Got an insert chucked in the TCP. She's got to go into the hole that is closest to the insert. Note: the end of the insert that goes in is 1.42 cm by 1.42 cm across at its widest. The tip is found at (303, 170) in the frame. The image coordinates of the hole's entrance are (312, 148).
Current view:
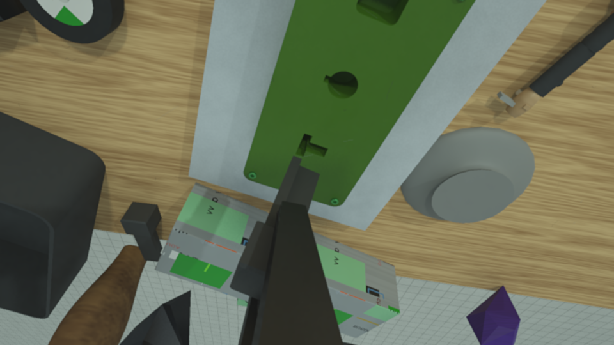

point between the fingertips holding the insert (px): (279, 233)
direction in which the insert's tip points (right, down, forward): [0.24, -0.67, 0.70]
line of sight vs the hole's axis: 37.9°
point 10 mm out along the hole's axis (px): (311, 161)
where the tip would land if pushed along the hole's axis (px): (308, 141)
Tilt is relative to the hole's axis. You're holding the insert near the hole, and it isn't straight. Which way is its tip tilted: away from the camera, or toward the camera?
toward
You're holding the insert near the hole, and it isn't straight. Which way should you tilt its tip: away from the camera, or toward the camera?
away
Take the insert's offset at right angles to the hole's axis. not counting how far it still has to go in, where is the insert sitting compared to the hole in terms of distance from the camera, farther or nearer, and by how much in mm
nearer, 4.3 mm
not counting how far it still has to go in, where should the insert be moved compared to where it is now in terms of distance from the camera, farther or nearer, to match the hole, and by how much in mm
farther, 4.3 mm
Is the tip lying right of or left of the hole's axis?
left
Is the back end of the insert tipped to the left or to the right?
left
